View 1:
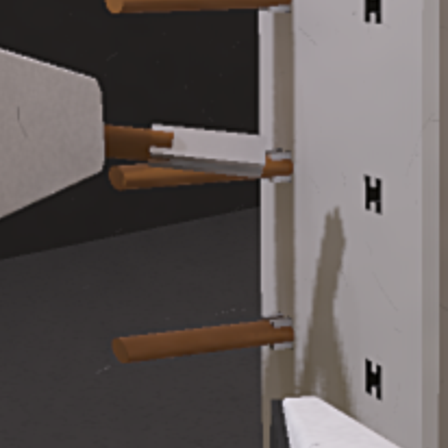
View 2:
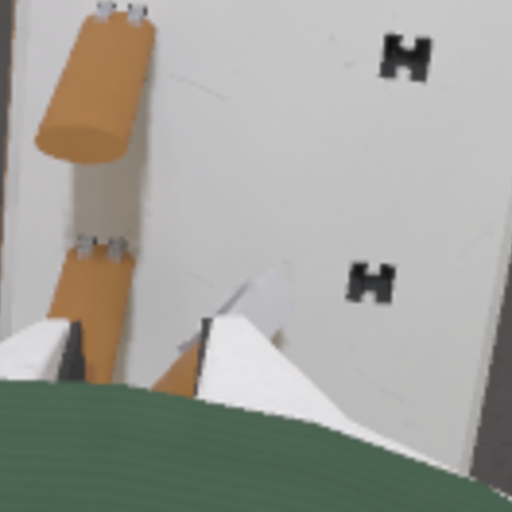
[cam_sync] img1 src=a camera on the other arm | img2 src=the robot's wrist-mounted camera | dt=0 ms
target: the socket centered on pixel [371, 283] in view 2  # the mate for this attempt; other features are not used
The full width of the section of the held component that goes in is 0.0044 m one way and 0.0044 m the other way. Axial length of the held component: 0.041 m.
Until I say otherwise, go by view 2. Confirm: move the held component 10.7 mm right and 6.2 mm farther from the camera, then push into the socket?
No. Swing the held component's tail end 17 deg right and 10 deg farther from the camera, pivoting on its tip. Roll it 34 deg clockwise, as seen from its tail end. Then make that move, and push it straight in.
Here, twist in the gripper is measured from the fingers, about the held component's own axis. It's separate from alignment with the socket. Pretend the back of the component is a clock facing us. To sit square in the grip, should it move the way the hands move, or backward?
It should move the way the hands move, 25°.
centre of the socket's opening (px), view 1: (373, 194)
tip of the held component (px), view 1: (263, 157)
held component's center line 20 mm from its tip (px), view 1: (123, 142)
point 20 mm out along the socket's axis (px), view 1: (241, 206)
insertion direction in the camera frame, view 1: [0.92, -0.05, 0.38]
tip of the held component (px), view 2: (267, 293)
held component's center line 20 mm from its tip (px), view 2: (193, 378)
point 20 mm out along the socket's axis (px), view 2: (381, 393)
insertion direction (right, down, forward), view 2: [-0.05, -0.34, 0.94]
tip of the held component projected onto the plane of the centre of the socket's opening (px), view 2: (269, 236)
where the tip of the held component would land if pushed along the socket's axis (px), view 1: (335, 151)
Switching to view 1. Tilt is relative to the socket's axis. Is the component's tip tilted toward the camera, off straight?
Yes.
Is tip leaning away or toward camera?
toward
